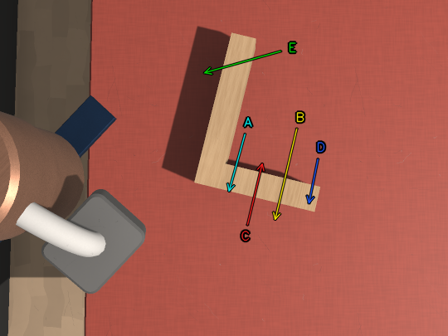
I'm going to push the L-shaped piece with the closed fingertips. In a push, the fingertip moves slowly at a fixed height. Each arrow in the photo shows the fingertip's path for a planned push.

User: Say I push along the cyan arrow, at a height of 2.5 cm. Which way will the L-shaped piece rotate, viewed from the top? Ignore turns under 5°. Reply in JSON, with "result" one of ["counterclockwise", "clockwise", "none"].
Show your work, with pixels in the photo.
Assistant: The push goes from (245, 133) to (229, 190).
In the photo, it goes mostly down.
The center of mass is at (242, 141).
The push's line passes through the center of mass.
Pushing down, through the center of mass, slides it with almost no turn.
Answer: {"result": "none"}
